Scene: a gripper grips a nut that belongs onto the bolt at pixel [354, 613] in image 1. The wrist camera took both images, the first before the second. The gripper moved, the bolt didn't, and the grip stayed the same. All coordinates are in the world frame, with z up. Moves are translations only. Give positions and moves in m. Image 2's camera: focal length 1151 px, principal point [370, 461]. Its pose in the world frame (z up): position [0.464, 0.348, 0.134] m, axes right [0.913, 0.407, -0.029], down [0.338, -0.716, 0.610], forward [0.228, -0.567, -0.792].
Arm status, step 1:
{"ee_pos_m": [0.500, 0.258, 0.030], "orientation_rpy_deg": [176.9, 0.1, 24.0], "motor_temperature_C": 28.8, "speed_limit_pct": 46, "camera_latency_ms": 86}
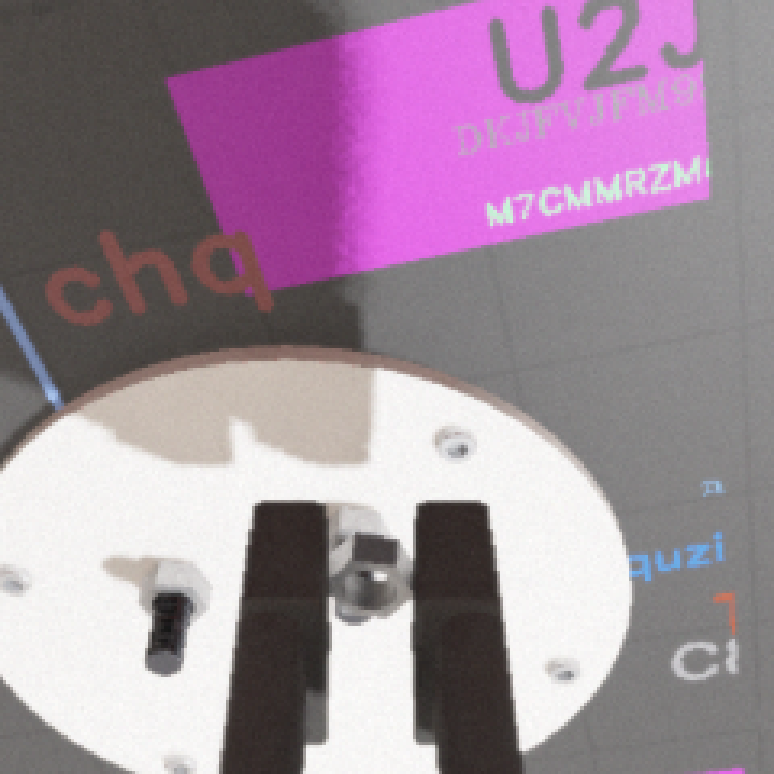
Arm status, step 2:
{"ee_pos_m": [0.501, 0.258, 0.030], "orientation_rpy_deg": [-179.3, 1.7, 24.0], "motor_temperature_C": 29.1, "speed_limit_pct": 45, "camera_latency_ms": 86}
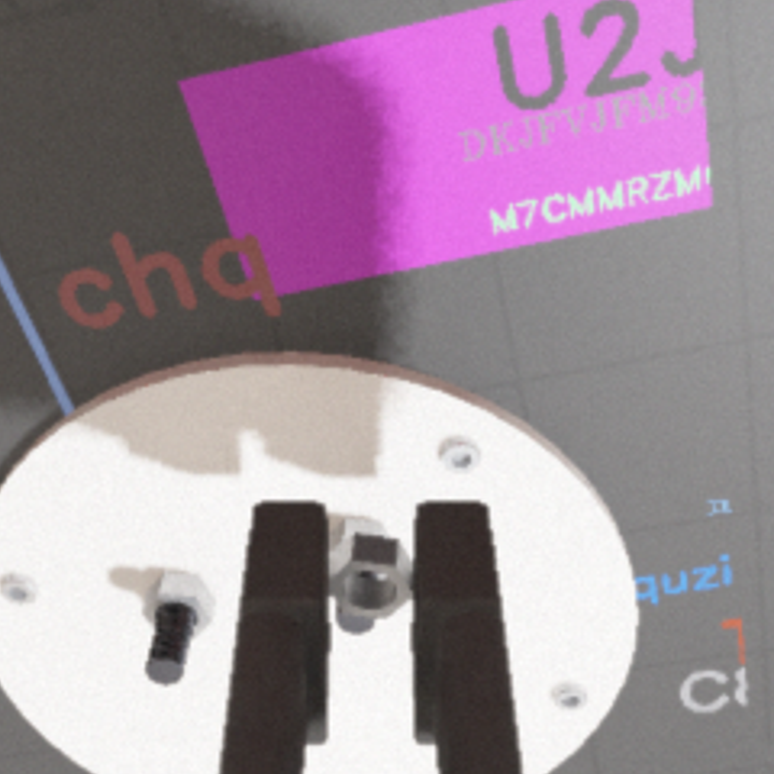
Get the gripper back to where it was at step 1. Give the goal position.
[0.500, 0.258, 0.030]

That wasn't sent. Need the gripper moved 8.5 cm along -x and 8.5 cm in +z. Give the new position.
[0.416, 0.258, 0.115]
